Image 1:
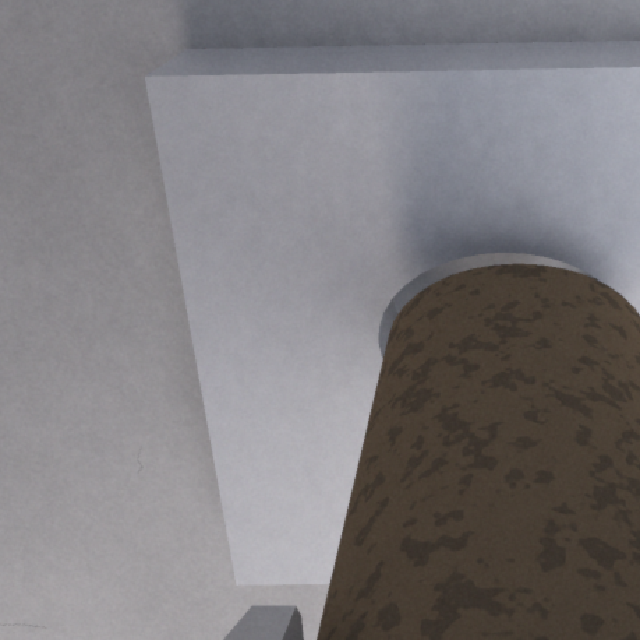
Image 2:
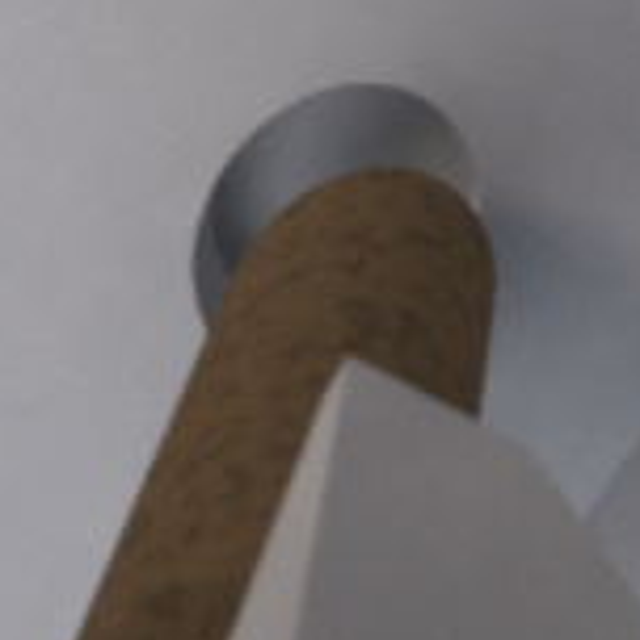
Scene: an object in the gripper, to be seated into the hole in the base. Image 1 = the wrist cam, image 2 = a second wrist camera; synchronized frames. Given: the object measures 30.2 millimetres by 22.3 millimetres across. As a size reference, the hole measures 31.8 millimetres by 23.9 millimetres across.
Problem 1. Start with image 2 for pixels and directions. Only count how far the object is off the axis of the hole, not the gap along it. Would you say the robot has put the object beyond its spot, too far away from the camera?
Yes

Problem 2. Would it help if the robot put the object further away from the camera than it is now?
No

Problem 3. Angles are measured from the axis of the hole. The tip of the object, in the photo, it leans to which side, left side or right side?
right

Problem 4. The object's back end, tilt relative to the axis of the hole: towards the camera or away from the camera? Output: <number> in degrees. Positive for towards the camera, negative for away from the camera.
1
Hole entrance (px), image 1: [504, 339]
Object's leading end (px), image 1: [518, 349]
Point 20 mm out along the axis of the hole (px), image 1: [502, 429]
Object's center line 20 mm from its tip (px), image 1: [518, 459]
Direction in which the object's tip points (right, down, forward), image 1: [0.00, -0.45, 0.89]
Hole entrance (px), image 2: [333, 240]
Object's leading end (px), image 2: [353, 319]
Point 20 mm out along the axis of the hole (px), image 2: [314, 333]
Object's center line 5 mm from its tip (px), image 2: [347, 342]
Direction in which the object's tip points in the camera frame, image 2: [0.13, -0.38, 0.92]
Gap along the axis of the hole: 9.6 mm
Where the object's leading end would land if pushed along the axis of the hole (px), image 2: [360, 276]
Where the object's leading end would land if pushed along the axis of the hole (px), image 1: [518, 312]

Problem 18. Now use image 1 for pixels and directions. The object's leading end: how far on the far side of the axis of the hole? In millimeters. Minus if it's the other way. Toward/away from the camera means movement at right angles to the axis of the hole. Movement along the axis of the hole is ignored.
-3.9

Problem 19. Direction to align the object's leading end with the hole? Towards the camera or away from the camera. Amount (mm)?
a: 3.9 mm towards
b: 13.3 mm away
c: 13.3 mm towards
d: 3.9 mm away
d
